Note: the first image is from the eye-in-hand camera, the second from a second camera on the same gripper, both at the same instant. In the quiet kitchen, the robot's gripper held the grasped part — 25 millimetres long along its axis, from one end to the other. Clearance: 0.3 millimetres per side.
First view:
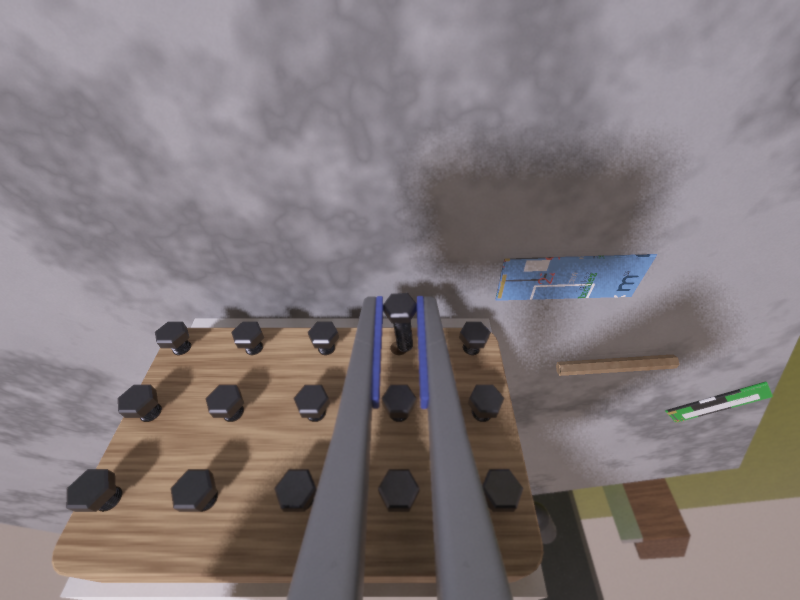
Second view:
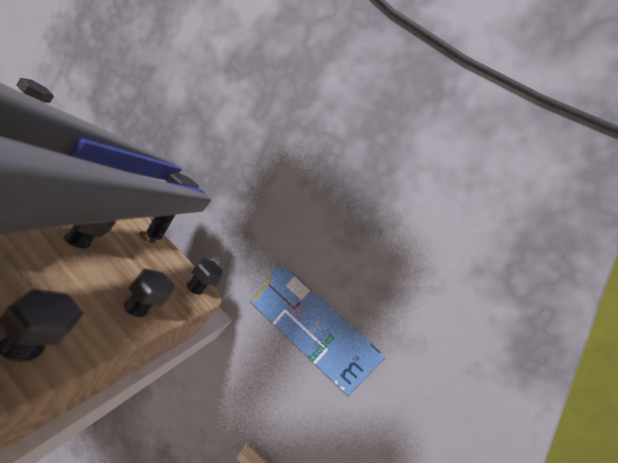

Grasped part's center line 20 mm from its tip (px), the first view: (400, 312)
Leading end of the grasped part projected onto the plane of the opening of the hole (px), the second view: (149, 241)

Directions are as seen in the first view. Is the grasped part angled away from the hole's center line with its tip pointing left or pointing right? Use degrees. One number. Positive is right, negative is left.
5

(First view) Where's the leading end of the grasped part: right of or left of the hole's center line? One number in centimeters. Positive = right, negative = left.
0.22

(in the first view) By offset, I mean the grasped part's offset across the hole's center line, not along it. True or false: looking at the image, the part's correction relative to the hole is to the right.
False
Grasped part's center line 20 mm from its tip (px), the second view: (179, 190)
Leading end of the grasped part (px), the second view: (153, 235)
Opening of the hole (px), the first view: (399, 347)

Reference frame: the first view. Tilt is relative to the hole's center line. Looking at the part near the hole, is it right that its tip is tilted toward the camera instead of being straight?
No

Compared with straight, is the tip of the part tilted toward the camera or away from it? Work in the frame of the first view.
The tip is tilted 4° away from the camera.
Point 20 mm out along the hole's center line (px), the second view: (178, 196)
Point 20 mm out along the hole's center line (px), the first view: (399, 312)
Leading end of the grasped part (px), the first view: (405, 345)
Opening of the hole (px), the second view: (147, 237)
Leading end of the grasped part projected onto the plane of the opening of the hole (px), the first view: (405, 350)
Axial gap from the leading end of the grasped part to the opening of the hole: 0.29 cm

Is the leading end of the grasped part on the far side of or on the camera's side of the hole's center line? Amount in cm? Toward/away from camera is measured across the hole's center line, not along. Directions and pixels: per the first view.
Camera's side, 0.09 cm

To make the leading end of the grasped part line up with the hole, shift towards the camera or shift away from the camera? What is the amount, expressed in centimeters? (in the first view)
Away, 0.09 cm
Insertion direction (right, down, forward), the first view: [0.00, 0.68, 0.74]

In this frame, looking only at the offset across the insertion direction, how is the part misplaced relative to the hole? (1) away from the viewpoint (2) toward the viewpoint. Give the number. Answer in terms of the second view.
2
